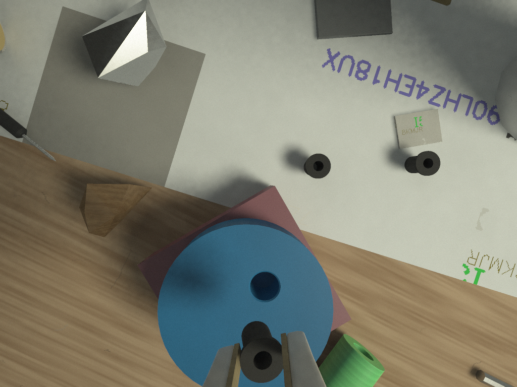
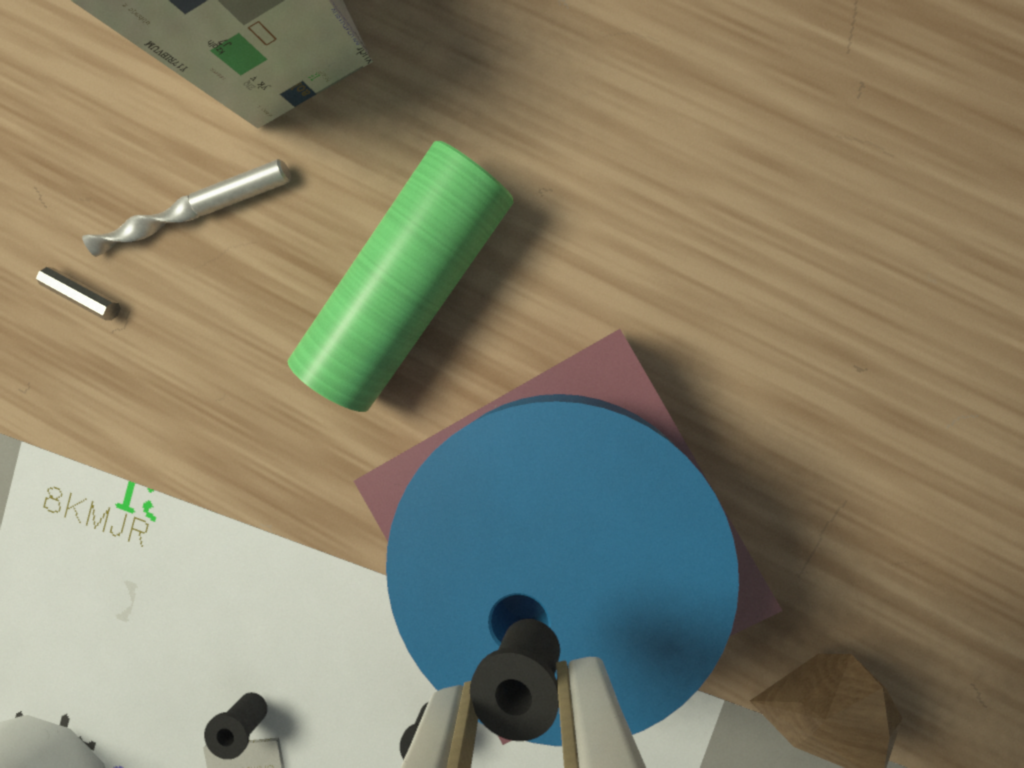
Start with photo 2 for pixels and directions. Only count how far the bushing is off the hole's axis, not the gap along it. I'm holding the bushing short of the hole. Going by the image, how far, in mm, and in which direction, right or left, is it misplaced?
3.9 mm, right
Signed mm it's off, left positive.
-3.9 mm
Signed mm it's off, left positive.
-3.9 mm
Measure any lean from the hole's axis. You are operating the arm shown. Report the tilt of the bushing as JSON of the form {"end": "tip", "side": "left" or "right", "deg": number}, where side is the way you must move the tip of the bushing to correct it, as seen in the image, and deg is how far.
{"end": "tip", "side": "left", "deg": 5}
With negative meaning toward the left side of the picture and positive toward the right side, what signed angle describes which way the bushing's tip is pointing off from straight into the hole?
+5°
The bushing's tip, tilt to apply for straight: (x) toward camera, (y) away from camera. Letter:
y
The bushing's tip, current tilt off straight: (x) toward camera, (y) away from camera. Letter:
x
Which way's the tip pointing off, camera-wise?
Toward the camera.
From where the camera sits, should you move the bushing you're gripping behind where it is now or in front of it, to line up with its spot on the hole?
Behind
